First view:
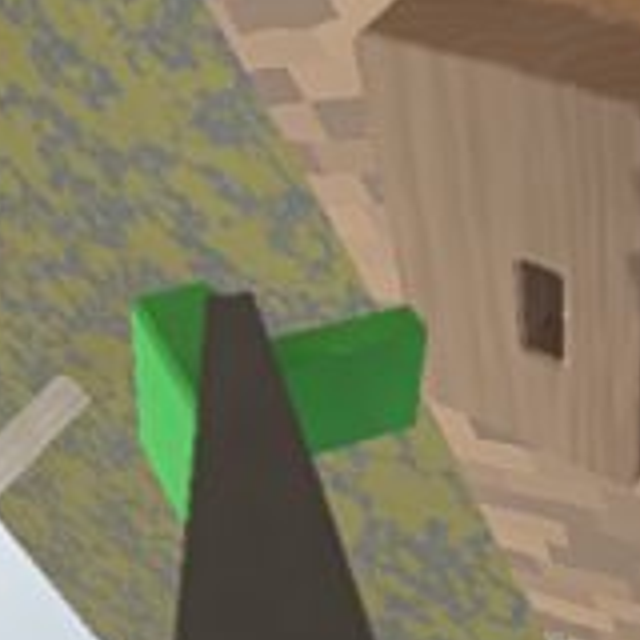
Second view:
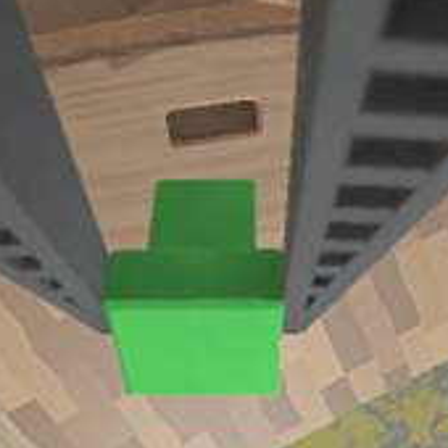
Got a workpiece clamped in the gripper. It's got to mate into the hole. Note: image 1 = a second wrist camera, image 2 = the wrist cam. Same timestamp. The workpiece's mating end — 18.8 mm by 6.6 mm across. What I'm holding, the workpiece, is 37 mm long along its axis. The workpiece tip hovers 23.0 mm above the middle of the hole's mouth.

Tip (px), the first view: (412, 366)
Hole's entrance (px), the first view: (541, 315)
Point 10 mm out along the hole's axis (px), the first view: (508, 358)
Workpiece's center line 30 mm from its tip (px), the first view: (217, 418)
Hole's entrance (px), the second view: (213, 121)
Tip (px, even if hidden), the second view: (206, 190)
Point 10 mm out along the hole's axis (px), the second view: (223, 130)
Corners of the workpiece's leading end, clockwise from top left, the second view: (157, 180), (255, 179), (255, 200), (159, 201)
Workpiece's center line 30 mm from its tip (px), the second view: (199, 318)
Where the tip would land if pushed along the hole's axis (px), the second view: (185, 162)
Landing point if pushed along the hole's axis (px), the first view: (494, 266)

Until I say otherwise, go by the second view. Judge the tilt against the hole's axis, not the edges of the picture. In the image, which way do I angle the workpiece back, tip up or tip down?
Tip down

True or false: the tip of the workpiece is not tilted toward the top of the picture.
False

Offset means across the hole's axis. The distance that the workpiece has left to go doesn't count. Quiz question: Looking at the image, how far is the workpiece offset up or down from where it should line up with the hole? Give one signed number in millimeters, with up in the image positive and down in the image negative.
-8.5 mm

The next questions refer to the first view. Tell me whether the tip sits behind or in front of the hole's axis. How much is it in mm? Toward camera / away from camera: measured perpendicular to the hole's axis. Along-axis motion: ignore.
In front, 2.3 mm

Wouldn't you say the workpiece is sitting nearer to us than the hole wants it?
Yes
